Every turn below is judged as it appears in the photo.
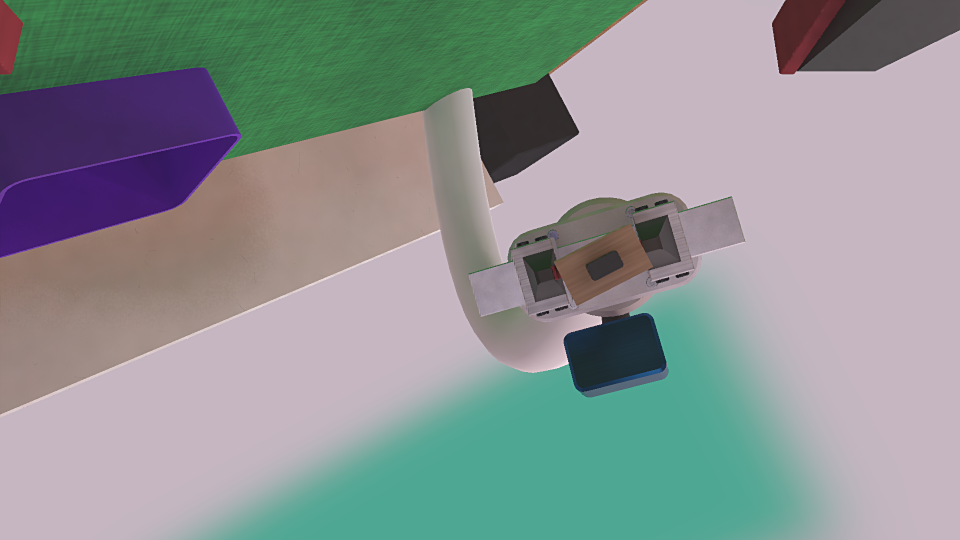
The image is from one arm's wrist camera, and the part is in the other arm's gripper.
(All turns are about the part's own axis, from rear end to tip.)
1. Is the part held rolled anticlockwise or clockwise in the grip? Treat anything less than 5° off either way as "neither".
Anticlockwise
